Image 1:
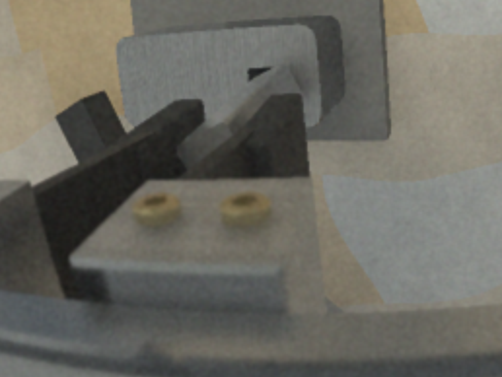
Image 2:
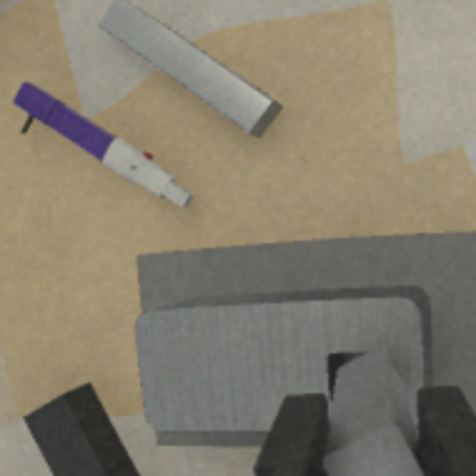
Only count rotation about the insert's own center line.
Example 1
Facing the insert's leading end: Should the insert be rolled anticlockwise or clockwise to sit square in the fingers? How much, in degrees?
24° anticlockwise
